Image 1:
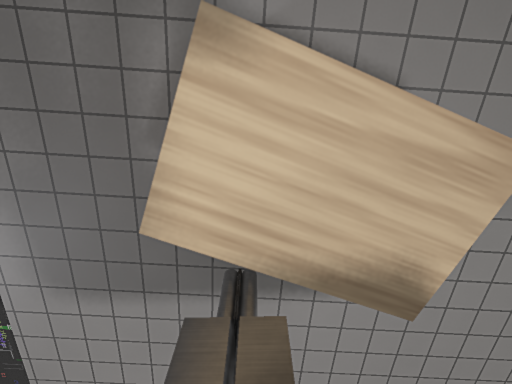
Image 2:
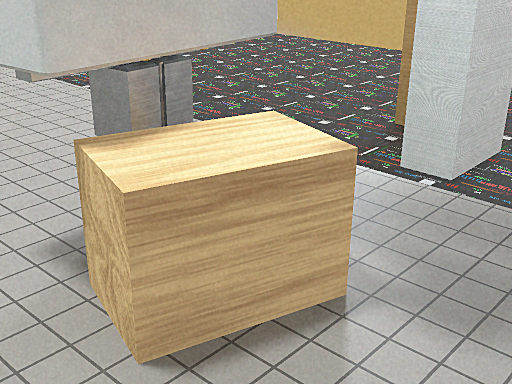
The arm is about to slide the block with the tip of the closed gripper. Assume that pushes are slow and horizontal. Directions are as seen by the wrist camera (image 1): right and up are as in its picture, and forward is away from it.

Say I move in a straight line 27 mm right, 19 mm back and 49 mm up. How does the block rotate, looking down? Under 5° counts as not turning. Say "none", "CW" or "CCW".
CCW
